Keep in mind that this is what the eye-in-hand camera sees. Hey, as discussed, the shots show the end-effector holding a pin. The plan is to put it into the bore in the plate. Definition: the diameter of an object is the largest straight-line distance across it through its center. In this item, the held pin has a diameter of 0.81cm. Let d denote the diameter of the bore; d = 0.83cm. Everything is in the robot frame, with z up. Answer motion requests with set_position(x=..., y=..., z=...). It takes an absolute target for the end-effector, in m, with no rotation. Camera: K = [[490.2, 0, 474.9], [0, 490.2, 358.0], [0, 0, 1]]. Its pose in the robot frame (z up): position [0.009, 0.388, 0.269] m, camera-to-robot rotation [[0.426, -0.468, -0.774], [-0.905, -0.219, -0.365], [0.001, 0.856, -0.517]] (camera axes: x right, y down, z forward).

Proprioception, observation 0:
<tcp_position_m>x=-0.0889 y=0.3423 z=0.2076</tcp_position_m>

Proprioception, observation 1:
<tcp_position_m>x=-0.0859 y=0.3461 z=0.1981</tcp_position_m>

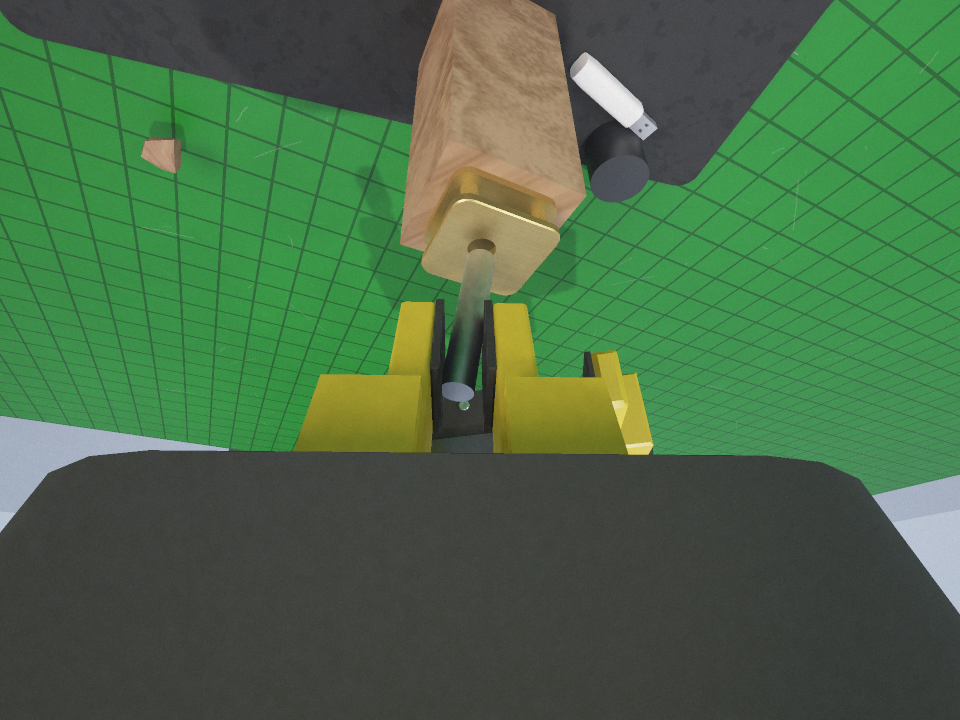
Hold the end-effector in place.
set_position(x=-0.0859, y=0.3461, z=0.1981)
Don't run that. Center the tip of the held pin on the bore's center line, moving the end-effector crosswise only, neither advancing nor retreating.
set_position(x=-0.0866, y=0.3455, z=0.1981)
